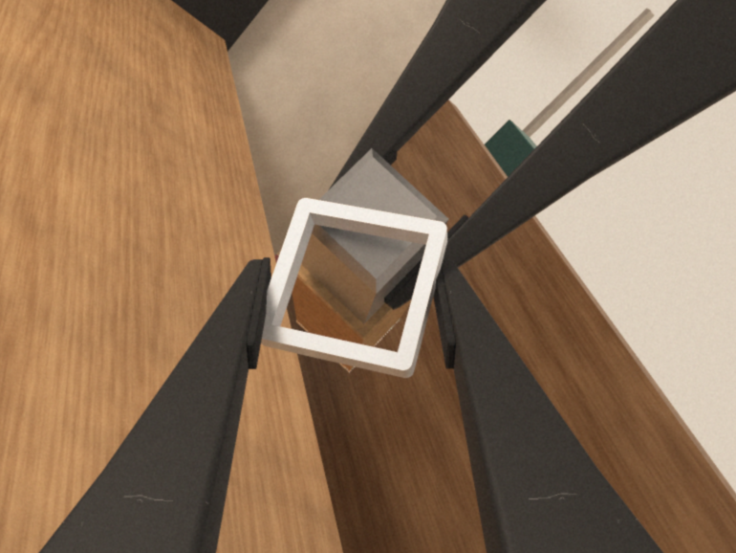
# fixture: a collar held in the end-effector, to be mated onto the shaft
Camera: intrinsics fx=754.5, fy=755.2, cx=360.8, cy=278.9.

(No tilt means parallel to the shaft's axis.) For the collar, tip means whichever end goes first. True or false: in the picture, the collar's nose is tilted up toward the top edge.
False

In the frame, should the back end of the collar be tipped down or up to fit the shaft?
down

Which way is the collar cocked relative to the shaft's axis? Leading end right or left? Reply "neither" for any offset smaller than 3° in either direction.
Right

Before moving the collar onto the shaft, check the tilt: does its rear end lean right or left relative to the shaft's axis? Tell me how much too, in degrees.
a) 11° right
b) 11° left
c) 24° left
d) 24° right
b

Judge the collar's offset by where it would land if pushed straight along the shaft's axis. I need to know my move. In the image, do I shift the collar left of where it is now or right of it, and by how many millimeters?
Right of it, 4 mm

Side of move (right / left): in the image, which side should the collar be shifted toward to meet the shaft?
Right

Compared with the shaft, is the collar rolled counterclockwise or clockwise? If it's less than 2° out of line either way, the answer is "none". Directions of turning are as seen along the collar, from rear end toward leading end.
Counterclockwise

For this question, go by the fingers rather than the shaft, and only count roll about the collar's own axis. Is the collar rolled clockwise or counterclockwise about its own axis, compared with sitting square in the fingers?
Clockwise

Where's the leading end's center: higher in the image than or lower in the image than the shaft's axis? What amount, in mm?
17 mm lower

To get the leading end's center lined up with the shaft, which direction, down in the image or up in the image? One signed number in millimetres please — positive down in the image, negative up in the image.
-17

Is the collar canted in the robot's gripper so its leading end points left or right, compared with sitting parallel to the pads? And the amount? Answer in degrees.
9° right
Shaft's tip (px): (374, 216)
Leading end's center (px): (355, 289)
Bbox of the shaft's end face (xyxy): [310, 157, 437, 278]
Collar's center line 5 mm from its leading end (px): (351, 278)
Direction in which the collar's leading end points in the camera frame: [0.14, 0.41, 0.90]
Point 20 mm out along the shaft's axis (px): (382, 186)
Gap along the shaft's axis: 7 mm
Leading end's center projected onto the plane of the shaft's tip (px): (353, 295)
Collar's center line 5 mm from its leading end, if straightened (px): (356, 284)
